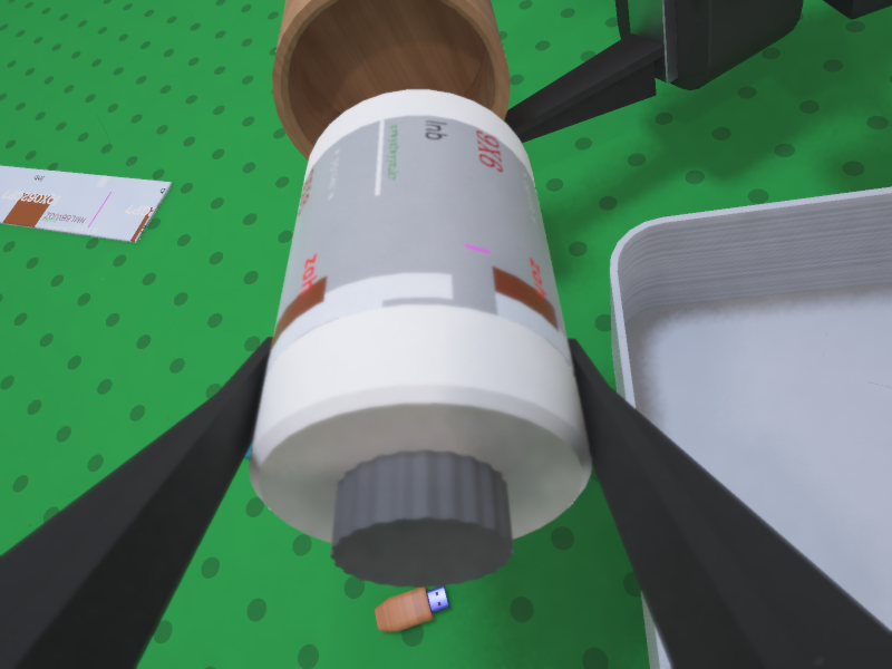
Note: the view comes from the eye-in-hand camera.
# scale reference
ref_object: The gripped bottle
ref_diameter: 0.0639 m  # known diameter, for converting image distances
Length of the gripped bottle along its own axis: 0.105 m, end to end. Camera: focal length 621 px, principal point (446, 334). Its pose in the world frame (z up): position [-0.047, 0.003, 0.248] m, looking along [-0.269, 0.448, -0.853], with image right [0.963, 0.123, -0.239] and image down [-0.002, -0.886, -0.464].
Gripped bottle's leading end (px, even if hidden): (420, 192)
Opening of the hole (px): (393, 100)
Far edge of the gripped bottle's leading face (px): (422, 269)
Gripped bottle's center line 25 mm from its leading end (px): (420, 251)
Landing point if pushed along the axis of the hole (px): (413, 99)

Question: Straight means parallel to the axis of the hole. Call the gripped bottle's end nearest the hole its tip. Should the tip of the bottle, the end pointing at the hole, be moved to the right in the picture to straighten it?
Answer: No

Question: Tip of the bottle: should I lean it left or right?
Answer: Left.

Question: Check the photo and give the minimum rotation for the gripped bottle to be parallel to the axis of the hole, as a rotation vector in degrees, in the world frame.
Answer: [3, 1, 2]

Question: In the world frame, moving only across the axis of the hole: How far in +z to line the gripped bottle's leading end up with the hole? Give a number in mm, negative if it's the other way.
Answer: 1.5

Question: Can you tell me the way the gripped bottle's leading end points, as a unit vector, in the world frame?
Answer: [-0.20, 0.96, -0.20]

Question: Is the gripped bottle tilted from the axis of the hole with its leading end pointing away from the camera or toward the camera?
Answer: Away

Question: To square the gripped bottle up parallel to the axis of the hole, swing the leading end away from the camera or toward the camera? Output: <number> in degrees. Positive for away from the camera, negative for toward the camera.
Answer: -2.3

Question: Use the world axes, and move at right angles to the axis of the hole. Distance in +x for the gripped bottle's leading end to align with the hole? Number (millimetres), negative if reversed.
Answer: -6.3
